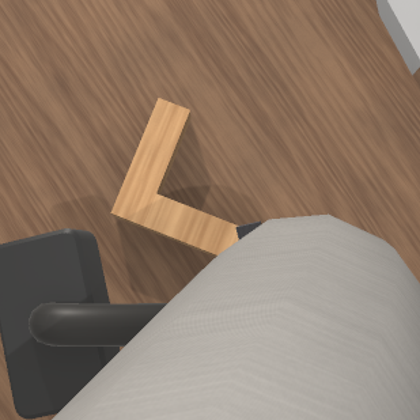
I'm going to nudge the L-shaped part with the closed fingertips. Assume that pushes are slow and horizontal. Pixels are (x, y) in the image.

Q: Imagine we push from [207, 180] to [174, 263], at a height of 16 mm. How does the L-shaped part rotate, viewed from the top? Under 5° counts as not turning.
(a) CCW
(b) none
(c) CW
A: c
